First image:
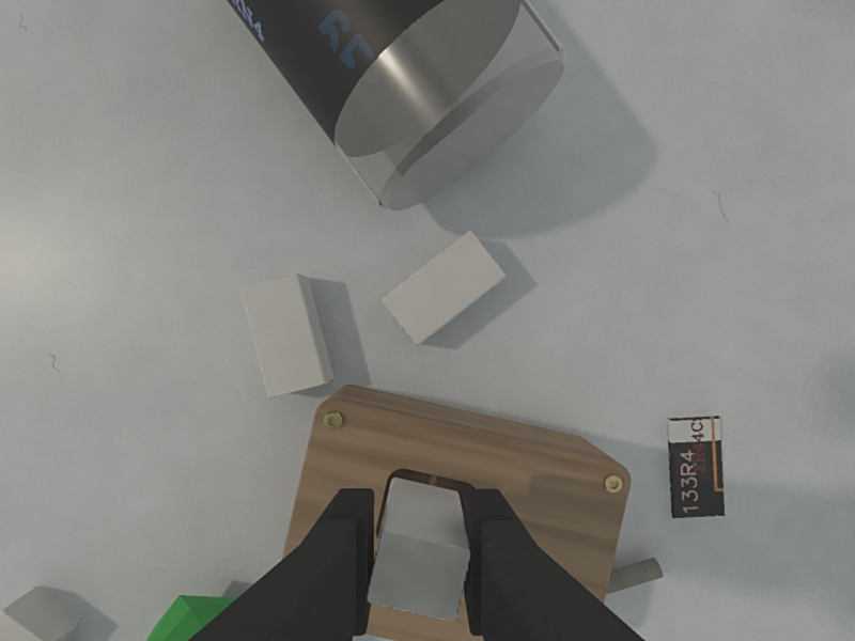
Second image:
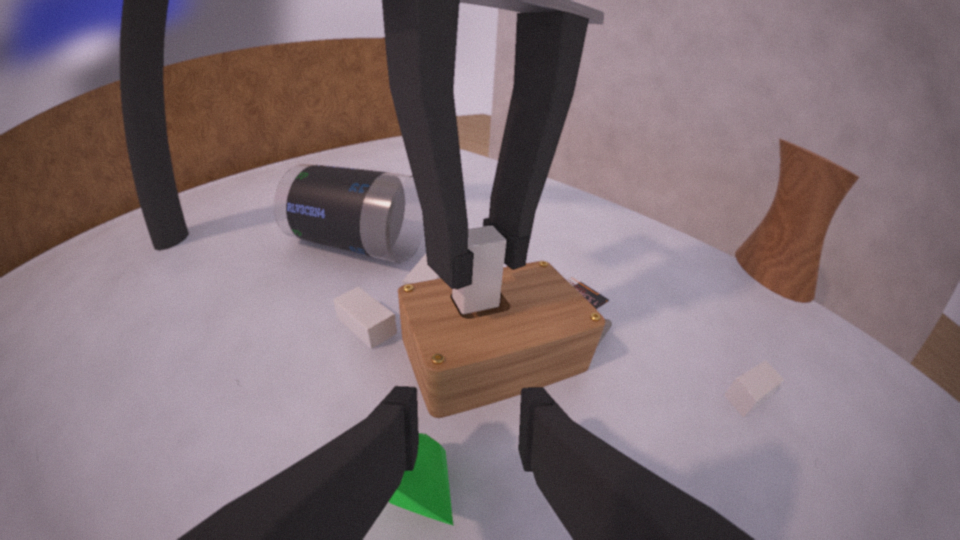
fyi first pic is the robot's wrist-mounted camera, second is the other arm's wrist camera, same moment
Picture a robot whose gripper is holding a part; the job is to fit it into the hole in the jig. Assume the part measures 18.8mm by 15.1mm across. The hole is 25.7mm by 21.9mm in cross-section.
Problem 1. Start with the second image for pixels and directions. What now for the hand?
It's lined up and straight, so push it straight in.

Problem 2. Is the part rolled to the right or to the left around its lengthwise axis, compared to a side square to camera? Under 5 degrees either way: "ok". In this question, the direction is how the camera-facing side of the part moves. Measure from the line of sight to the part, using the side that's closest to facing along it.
right

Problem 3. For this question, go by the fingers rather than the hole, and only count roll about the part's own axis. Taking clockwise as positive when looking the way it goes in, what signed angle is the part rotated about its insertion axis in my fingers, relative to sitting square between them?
12°
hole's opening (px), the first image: [427, 514]
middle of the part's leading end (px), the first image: [419, 511]
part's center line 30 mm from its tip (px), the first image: [419, 563]
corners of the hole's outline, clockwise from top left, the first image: [390, 465], [482, 485], [464, 564], [372, 543]
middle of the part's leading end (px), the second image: [475, 301]
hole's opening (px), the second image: [480, 301]
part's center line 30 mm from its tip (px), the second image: [478, 246]
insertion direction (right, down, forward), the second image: [-0.05, 0.83, 0.55]
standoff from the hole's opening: 0 mm
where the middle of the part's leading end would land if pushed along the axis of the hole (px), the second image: [475, 301]
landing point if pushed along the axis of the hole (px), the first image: [419, 510]
